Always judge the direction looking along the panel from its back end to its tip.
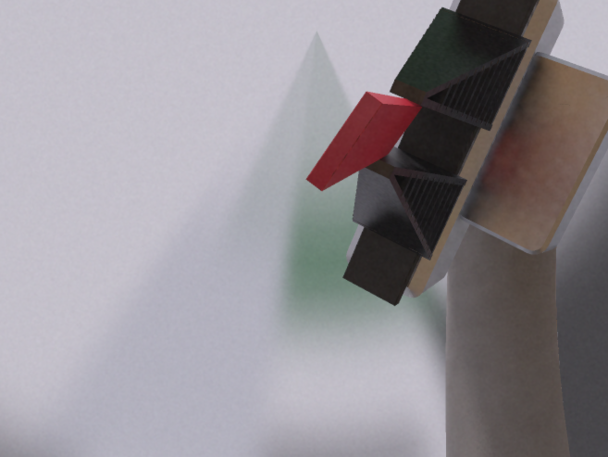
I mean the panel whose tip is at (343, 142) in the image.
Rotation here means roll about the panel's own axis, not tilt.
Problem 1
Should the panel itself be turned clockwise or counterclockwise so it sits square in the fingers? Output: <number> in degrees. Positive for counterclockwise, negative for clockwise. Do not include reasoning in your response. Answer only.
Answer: -13

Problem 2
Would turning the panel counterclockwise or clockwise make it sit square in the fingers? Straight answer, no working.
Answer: clockwise
